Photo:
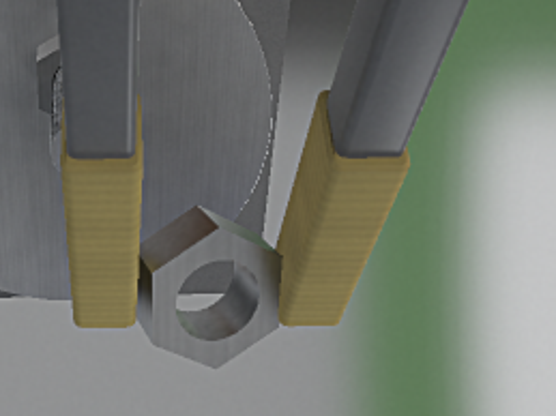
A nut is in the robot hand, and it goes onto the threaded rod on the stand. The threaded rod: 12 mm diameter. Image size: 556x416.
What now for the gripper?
Tilt the nut's rear end 13° left and 10° farther from the camera, pivoting on its leading end. Shift the nut 18.1 mm left and 1.3 mm farther from the camera. Then slide it straight on.
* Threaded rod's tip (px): (78, 152)
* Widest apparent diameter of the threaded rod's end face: 59 px
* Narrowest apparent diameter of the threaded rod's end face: 53 px
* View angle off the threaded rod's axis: 26°
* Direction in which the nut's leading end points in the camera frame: [-0.24, -0.42, 0.87]
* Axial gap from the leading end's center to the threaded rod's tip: 47.1 mm
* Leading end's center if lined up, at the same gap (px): (76, 290)
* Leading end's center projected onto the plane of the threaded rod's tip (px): (170, 139)
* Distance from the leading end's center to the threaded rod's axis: 18.2 mm
